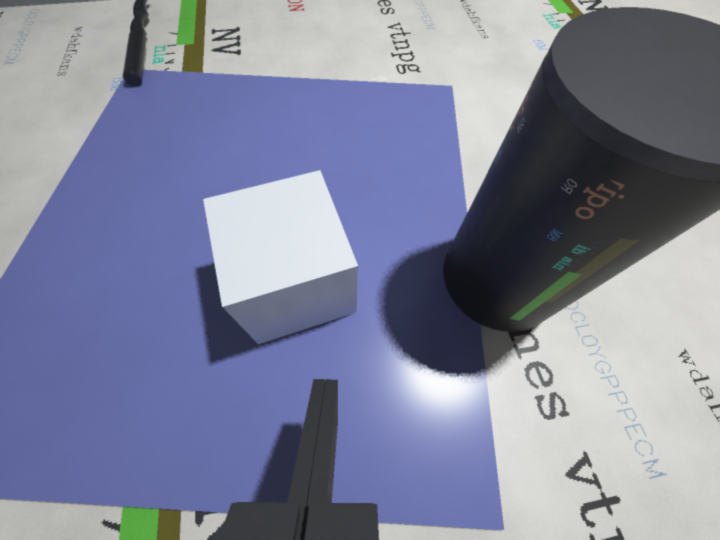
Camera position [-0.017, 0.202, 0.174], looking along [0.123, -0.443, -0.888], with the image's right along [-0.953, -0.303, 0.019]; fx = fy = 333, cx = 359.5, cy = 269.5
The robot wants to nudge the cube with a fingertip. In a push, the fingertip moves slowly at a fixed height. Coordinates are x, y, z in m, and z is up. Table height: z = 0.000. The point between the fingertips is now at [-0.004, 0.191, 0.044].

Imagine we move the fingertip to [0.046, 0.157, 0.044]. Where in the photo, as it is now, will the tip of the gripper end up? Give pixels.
[245, 280]

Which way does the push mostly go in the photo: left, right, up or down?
up

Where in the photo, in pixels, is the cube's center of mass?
[287, 261]

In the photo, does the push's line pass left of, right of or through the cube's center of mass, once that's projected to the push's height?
Left of it

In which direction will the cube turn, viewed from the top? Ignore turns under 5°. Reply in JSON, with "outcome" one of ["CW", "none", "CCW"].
{"outcome": "CW"}

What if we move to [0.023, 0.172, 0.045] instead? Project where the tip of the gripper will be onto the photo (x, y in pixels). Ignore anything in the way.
[280, 327]

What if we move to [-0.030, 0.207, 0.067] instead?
[391, 477]

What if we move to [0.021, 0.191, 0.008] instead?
[281, 390]

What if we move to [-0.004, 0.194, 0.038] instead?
[325, 406]

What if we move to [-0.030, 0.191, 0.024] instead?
[390, 426]
